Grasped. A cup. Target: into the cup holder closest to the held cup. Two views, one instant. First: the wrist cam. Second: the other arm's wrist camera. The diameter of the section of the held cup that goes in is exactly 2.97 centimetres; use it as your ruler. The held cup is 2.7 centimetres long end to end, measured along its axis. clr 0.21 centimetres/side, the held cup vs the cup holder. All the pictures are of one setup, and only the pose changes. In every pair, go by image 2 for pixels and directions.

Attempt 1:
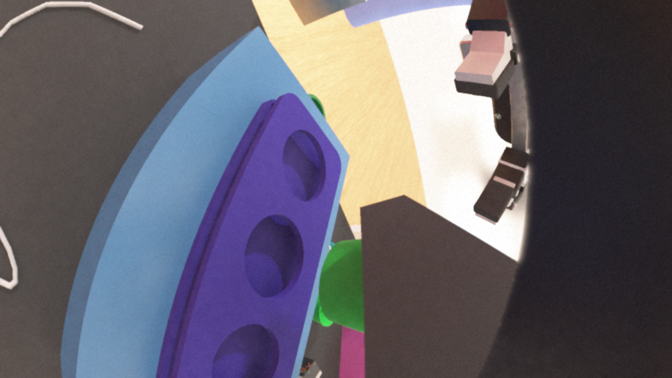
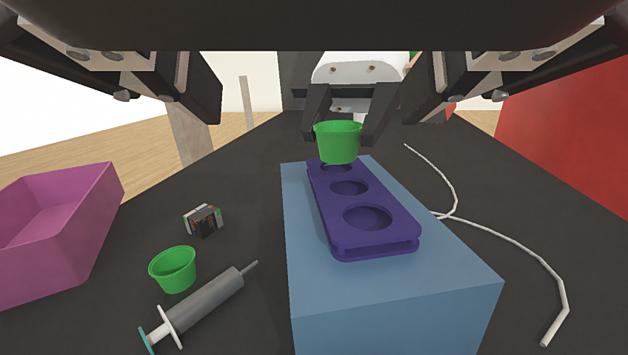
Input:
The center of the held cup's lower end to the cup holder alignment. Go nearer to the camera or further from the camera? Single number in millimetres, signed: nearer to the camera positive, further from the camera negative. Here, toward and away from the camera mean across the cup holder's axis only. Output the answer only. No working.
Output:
2.0
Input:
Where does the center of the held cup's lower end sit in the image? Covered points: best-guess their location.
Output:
x=338, y=157
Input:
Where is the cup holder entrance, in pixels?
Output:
x=348, y=185
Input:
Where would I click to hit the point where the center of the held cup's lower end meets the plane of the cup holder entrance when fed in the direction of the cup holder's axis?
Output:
x=338, y=184
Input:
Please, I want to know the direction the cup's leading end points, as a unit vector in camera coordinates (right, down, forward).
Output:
[0.05, 0.91, 0.41]

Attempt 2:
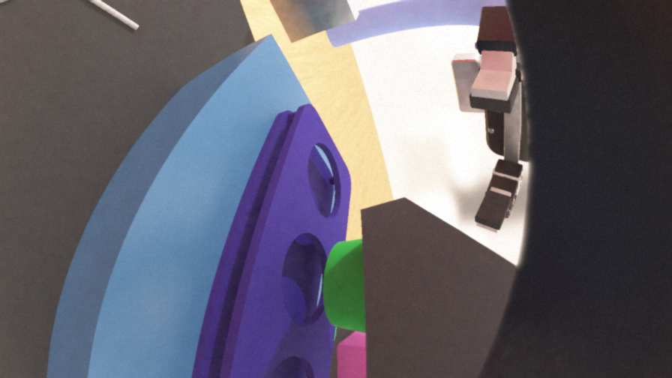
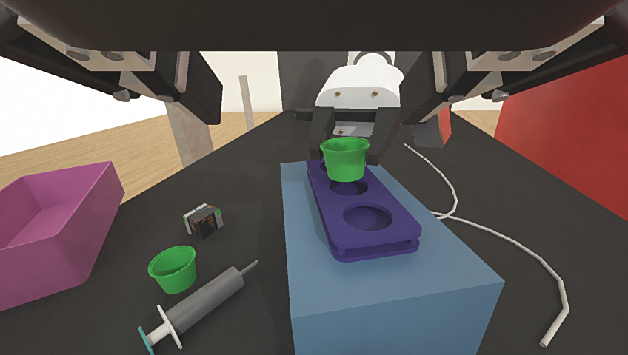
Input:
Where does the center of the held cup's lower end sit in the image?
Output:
x=345, y=174
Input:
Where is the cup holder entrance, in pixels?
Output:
x=348, y=185
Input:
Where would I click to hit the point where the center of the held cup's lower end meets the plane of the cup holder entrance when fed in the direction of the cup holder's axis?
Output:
x=345, y=185
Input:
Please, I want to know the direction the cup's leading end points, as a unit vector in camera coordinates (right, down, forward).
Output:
[0.09, 0.92, 0.39]

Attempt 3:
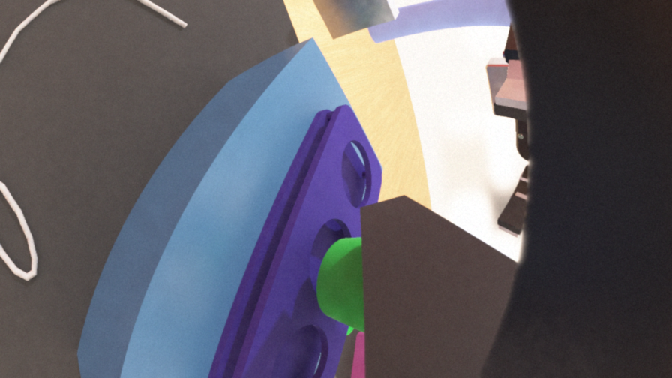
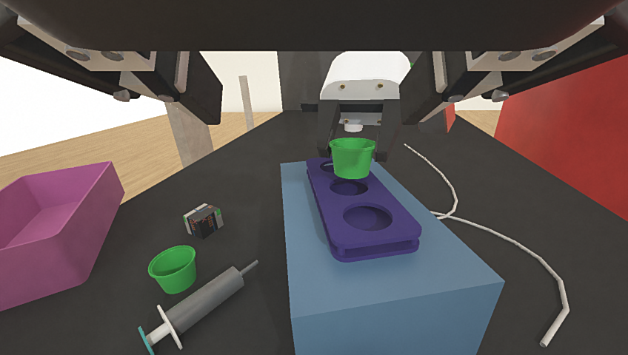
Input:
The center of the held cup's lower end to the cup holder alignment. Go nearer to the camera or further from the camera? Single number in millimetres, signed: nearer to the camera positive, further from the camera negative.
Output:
9.4
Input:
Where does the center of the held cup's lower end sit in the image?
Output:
x=351, y=172
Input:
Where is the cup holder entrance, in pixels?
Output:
x=348, y=185
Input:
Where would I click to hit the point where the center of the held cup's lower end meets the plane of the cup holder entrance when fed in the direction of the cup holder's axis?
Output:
x=351, y=180
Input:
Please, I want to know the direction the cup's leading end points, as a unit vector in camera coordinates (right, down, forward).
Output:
[0.02, 0.94, 0.35]

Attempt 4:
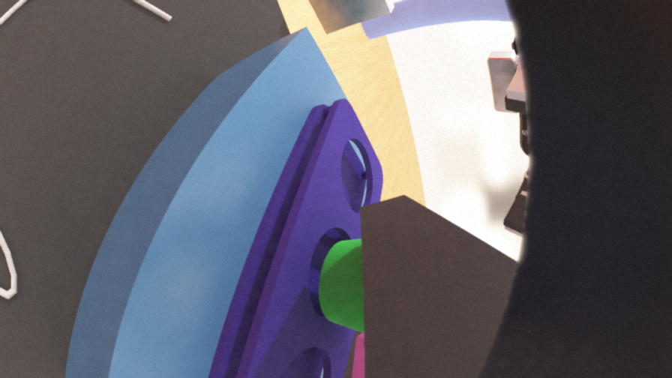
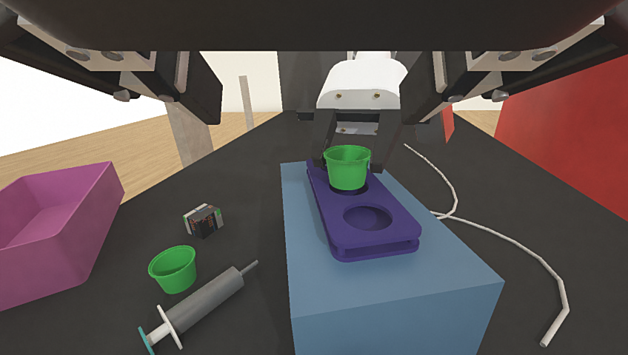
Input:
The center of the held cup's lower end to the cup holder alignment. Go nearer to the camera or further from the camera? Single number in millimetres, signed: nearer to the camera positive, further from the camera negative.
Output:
2.2
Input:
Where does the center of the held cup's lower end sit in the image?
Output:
x=347, y=181
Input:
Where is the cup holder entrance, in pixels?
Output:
x=348, y=185
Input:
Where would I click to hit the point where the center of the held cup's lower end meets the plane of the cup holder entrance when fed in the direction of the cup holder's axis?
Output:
x=346, y=184
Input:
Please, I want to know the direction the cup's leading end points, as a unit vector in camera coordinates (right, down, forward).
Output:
[0.05, 0.91, 0.41]

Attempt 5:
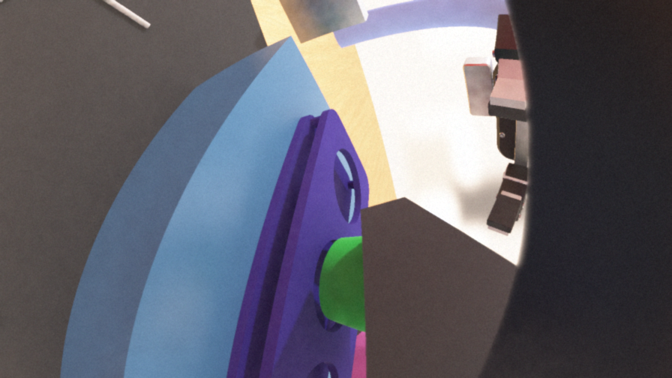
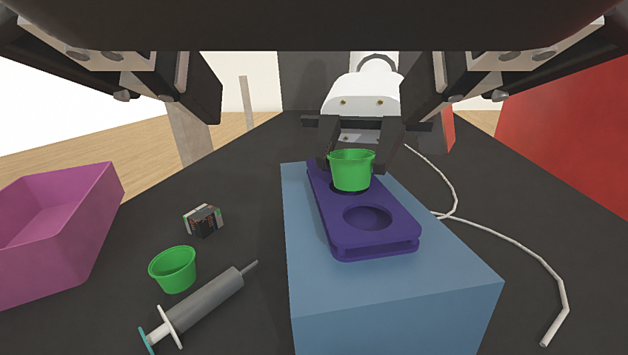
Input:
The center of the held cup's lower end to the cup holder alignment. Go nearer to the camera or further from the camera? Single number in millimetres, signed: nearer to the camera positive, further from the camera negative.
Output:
-1.5
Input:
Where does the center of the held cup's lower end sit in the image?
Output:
x=351, y=184
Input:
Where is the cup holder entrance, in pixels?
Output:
x=348, y=185
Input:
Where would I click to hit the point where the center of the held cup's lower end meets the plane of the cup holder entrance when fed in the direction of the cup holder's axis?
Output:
x=351, y=186
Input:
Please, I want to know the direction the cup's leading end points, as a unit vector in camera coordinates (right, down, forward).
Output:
[0.07, 0.95, 0.29]

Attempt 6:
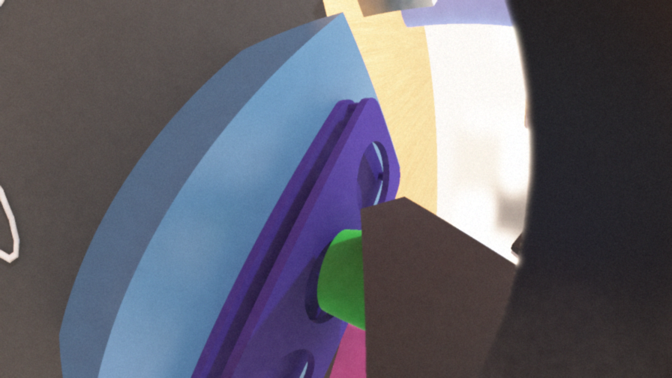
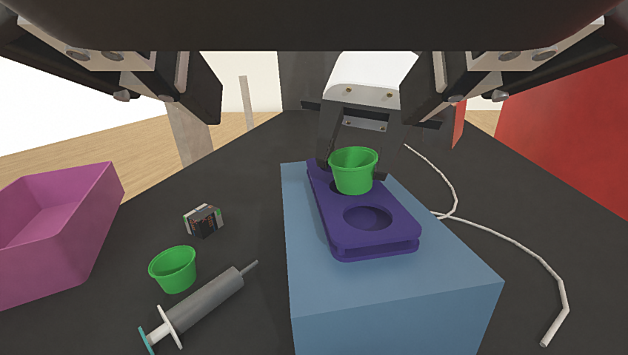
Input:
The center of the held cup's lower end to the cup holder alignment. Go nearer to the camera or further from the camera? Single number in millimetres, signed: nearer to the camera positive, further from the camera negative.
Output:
-2.0
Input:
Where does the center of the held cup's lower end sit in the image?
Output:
x=354, y=185
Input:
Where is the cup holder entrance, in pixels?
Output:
x=348, y=185
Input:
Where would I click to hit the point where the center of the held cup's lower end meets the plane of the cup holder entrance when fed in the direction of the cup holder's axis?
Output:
x=354, y=187
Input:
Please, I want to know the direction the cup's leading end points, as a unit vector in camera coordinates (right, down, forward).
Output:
[0.14, 0.87, 0.47]
